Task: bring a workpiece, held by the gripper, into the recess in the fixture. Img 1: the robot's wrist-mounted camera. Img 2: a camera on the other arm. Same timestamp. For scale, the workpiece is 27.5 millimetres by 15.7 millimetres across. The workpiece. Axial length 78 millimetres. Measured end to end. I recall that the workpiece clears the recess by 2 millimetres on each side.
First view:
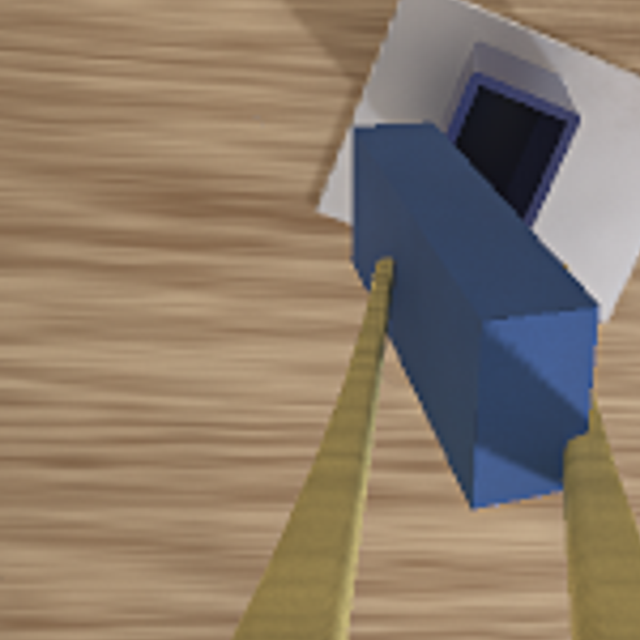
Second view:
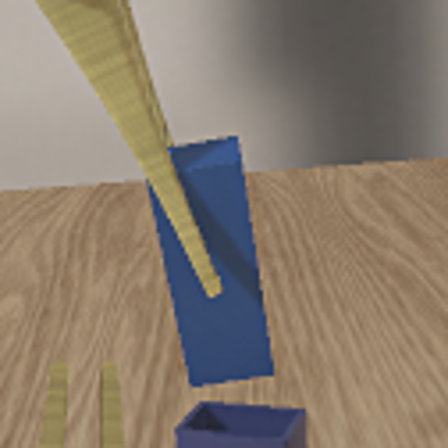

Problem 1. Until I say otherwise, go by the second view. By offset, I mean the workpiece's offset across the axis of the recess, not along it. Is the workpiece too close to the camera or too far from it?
Too far

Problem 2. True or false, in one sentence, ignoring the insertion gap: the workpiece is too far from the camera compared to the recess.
True, it is too far from the camera.
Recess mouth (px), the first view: [493, 172]
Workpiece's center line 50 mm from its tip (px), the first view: [468, 308]
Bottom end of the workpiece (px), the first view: [391, 190]
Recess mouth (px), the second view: [241, 419]

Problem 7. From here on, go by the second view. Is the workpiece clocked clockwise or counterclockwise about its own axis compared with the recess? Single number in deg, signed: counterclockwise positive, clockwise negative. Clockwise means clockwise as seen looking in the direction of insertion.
+21

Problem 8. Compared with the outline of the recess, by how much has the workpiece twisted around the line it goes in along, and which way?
Anticlockwise, 21°.
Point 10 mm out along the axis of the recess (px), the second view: [239, 389]

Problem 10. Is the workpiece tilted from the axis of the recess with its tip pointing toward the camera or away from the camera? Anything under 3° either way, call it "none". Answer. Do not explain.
Away
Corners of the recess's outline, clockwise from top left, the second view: [204, 403], [298, 411], [281, 437], [182, 428]
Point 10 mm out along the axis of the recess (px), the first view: [494, 185]
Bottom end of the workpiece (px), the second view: [230, 366]

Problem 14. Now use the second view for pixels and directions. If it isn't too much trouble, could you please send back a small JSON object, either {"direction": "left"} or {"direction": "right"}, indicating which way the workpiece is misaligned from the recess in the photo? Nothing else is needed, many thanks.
{"direction": "left"}

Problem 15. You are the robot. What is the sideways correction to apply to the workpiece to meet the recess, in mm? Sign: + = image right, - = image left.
+2.1 mm
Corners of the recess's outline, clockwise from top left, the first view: [479, 84], [568, 122], [507, 256], [420, 222]
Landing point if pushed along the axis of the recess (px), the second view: [232, 395]
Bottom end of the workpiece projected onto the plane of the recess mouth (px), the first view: [395, 177]

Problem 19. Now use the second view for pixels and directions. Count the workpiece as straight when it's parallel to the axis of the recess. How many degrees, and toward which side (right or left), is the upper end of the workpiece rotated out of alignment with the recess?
5° to the left

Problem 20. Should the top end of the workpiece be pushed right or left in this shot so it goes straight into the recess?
Right.
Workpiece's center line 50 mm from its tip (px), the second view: [207, 238]

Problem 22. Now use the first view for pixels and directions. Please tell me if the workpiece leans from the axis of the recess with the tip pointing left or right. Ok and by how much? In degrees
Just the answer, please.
Left, 19°

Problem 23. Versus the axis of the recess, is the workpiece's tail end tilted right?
Yes
